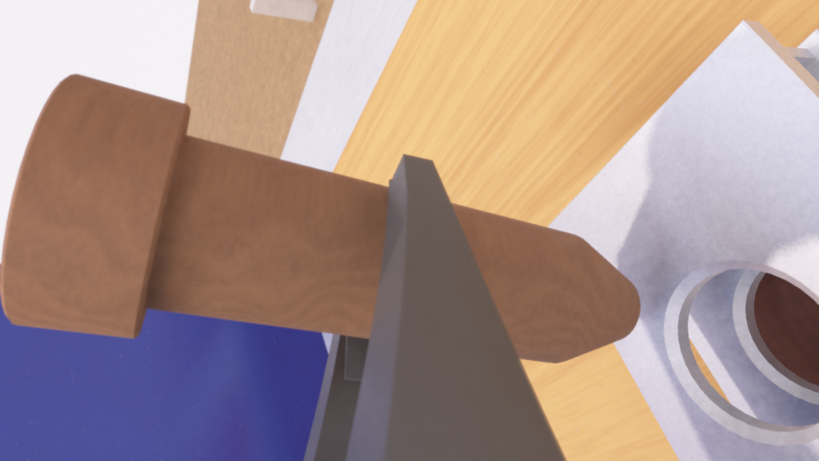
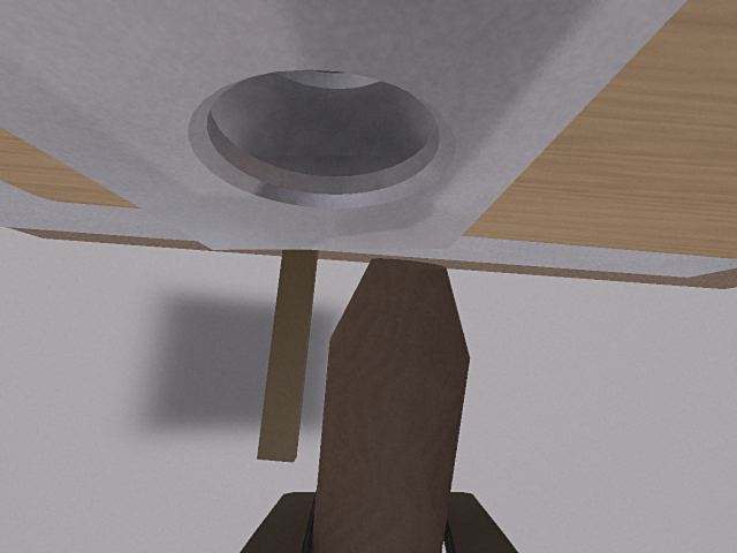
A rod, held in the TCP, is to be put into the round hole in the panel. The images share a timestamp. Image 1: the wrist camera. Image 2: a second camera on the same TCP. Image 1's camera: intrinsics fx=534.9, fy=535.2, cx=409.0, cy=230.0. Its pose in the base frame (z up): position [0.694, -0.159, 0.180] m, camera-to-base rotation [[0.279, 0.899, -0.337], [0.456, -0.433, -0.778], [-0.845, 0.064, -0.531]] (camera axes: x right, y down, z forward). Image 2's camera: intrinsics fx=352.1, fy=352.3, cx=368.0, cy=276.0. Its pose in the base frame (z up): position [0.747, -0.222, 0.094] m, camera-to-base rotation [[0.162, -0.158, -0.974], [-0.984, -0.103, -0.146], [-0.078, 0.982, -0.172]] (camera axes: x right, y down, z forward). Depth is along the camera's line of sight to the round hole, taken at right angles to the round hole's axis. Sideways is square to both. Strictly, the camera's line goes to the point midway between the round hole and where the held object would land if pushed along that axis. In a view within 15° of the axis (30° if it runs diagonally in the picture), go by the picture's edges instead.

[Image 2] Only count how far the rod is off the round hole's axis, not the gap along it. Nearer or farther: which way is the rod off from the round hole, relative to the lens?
Farther
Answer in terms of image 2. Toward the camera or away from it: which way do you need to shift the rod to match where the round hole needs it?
Toward
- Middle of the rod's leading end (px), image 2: (408, 263)
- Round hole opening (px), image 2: (327, 163)
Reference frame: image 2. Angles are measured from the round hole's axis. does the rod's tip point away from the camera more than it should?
no
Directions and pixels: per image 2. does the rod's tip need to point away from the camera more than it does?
yes
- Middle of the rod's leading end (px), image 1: (614, 308)
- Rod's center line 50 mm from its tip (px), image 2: (381, 496)
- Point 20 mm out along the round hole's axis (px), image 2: (325, 300)
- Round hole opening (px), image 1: (745, 351)
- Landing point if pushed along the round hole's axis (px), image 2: (406, 209)
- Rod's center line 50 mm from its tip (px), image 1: (414, 269)
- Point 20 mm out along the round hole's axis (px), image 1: (681, 375)
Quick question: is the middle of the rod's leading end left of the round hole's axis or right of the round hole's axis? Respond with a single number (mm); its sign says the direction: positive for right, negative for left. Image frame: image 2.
13
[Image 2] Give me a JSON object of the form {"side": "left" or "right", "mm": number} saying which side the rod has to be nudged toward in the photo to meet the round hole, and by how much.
{"side": "left", "mm": 13}
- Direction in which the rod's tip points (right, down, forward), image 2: [0.10, -0.99, -0.14]
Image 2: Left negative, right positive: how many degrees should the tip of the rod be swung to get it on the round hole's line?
-7°
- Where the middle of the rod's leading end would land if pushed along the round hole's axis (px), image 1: (647, 299)
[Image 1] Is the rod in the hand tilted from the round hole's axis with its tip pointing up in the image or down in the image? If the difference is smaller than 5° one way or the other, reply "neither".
Down
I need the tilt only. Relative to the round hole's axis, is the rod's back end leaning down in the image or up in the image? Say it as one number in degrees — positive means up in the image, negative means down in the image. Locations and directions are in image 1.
19
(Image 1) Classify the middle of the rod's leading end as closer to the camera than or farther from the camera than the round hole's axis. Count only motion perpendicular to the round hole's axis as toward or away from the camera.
Farther
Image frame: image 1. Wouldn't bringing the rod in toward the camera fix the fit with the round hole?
Yes
